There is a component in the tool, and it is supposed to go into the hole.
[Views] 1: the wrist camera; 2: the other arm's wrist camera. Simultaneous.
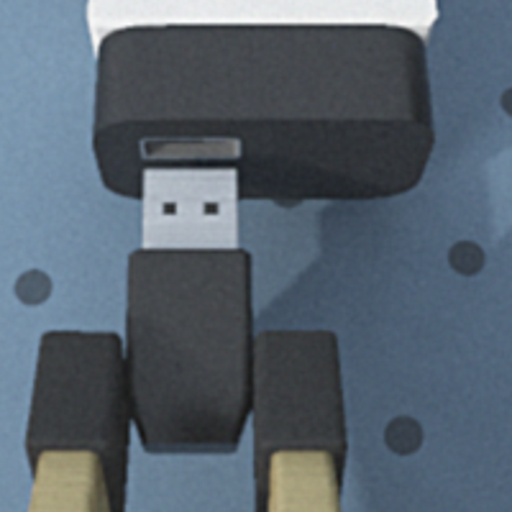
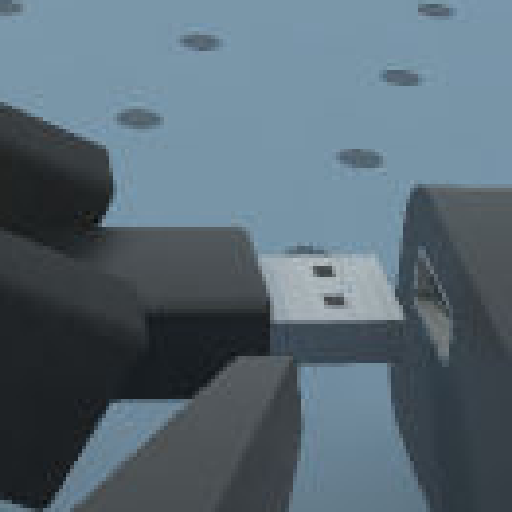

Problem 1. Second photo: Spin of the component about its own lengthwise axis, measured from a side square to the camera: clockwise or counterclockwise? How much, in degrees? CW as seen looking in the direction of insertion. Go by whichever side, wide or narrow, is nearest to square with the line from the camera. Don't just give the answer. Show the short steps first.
Across its tip, its midline runs from x=387, y=329 to x=392, y=285
Square to the camera, that would run from x=390, y=333 to x=389, y=282
So it's rolled about 30° clockwise
Final answer: clockwise, 30°
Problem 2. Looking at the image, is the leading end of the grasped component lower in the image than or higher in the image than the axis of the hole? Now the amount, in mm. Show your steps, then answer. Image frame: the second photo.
Tip at x=390, y=307, hole at x=433, y=306
Gap along the axis ≈ 3.9 mm
Pushed straight in, it lands at x=433, y=307
Its miss has a component of 0.4 px toward the bottom of the picture
Scale that way ≈ 11.2 px/mm
Offset = 0.4 / 11.2 = 0.0 mm
Final answer: 0.0 mm
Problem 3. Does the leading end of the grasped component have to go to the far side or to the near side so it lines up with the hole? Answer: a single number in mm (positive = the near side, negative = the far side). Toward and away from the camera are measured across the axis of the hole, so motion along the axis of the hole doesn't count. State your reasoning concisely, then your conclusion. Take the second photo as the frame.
The second photo: tip at x=390, y=307, hole at x=433, y=306
The first photo: tip at x=191, y=175, hole at x=191, y=148
Let g be the gap along the axis, d the offset away from the second photo's camera, and s the offset downward in the second photo
s ≈ 0.0 mm
In the second photo it looks 3.8 mm out along the axis: 0.97 g + 0.25 d = 3.8
In the first photo it looks 0.1 mm across the axis (right is positive): -0.85 d + 0.53 s = 0.1
Solving: g = 3.9 mm, d = -0.1 mm
Final answer: -0.1
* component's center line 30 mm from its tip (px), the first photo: x=189, y=399
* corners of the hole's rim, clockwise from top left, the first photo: x=142, y=140, x=238, y=139, x=238, y=156, x=145, y=157
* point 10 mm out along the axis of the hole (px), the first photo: x=190, y=218
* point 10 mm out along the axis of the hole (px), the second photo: x=322, y=308
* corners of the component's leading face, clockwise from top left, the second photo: x=379, y=253, x=407, y=319, x=402, y=364, x=374, y=296
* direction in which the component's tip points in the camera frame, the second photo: [0.95, -0.01, 0.30]
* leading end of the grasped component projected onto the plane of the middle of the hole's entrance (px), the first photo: x=191, y=148
